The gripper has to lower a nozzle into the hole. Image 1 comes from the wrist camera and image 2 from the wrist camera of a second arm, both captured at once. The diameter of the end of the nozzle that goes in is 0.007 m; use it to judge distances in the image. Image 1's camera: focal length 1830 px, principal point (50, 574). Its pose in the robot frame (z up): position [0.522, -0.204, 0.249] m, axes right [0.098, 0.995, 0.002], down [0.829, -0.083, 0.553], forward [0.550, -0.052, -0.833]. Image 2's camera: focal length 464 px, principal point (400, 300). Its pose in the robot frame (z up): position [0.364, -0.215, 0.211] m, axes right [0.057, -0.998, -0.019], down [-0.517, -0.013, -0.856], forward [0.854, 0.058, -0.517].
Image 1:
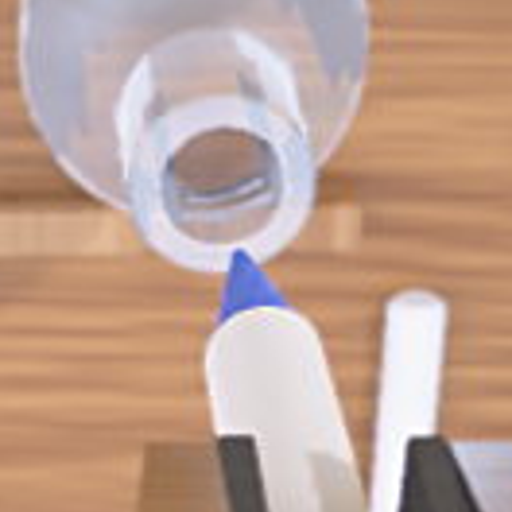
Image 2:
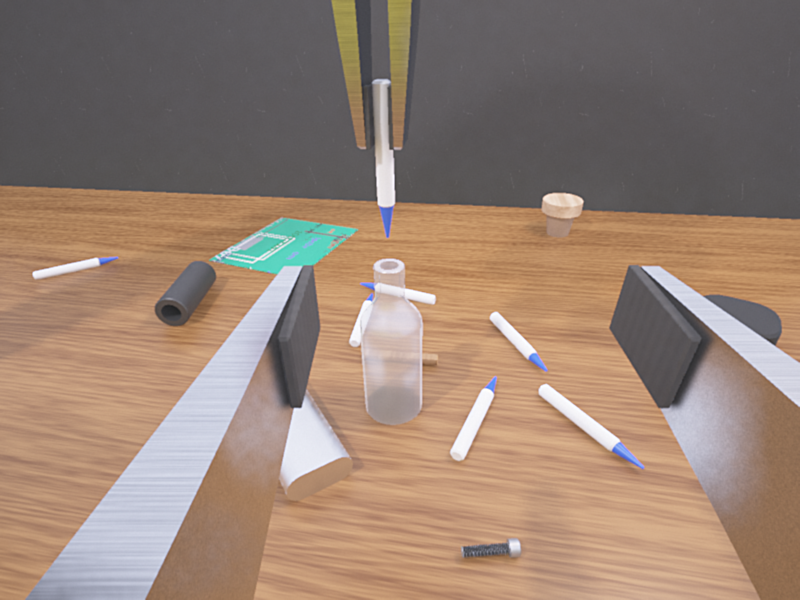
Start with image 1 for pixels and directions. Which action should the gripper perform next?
It's lined up and straight, so push it straight in.
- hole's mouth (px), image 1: (222, 186)
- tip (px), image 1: (239, 256)
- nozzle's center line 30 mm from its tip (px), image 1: (282, 443)
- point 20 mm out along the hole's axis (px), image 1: (243, 285)
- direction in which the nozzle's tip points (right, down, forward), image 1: [-0.01, -0.55, 0.84]
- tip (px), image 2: (387, 237)
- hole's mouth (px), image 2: (389, 265)
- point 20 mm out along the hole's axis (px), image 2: (387, 230)
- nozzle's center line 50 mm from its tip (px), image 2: (383, 135)
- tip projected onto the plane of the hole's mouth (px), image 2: (388, 266)
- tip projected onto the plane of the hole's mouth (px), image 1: (222, 178)
